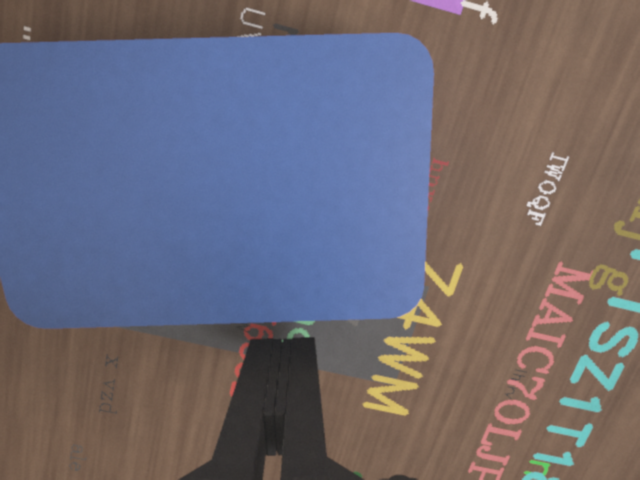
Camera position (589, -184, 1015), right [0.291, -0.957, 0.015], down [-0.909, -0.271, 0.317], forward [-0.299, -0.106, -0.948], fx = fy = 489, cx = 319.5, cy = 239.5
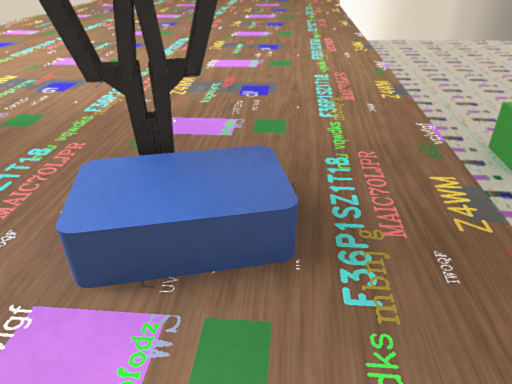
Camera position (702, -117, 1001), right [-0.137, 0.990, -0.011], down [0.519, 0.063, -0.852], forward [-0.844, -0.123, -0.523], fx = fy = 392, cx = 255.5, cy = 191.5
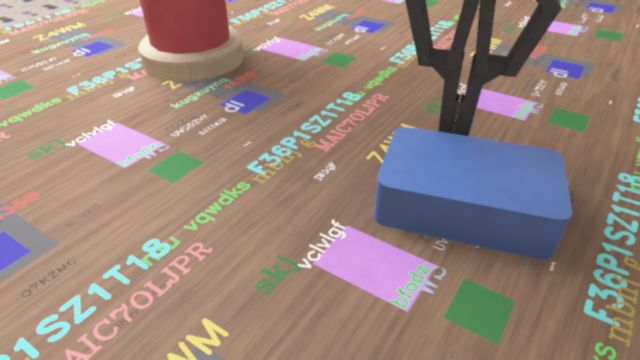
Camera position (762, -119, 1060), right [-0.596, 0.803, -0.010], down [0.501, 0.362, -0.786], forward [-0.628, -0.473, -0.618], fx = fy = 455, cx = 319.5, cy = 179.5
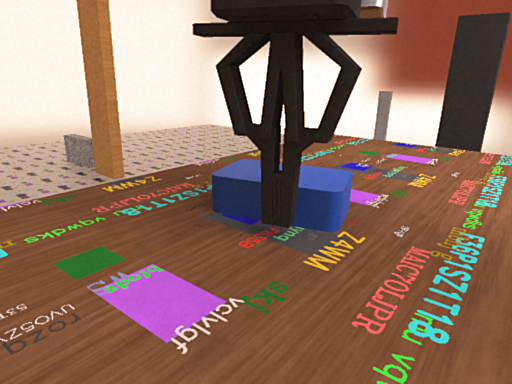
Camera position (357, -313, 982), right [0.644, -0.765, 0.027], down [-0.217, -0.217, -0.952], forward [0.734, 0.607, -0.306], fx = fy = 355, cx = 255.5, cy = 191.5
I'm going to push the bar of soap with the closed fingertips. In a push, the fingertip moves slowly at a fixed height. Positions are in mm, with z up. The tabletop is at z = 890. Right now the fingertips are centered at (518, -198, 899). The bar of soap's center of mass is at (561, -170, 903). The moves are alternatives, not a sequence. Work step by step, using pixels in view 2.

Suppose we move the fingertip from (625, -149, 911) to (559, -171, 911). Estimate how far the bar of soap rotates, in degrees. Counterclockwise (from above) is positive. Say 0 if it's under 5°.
Center of mass: (184, 207)
Path: (188, 310) to (182, 191)
The line of the push goes through the center of mass.
That leaves almost no lever to turn it.
Answer: 0

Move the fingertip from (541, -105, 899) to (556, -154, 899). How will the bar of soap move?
Center of mass: (184, 207)
Path: (328, 200) to (221, 211)
The line of the push goes through the center of mass.
That leaves almost no lever to turn it.
Answer: It slides along with almost no turn.

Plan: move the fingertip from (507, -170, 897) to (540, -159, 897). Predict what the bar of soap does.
Center of mass: (184, 207)
Path: (213, 164) to (220, 195)
Looking along the push, its line passes 18 mm left of the center of mass.
Pushing on the left turns it clockwise.
Answer: It slides, and turns clockwise by about 10° (seen from above).

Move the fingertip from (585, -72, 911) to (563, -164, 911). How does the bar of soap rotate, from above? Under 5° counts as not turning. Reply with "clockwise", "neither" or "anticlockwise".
Center of mass: (184, 207)
Path: (428, 244) to (195, 196)
Looking along the push, its line passes 1 mm left of the center of mass.
That leaves almost no lever to turn it.
Answer: neither

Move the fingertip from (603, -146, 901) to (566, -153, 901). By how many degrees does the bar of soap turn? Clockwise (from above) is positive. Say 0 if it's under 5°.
Center of mass: (184, 207)
Path: (215, 284) to (220, 221)
Looking along the push, its line passes 16 mm right of the center of mass.
Pushing on the right turns it counterclockwise.
Answer: -11

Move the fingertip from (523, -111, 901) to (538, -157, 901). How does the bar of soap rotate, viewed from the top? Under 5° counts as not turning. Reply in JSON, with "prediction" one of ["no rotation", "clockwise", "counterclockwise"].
Center of mass: (184, 207)
Path: (317, 178) to (223, 187)
Looking along the push, its line passes 18 mm right of the center of mass.
Pushing on the right turns it counterclockwise.
Answer: {"prediction": "counterclockwise"}
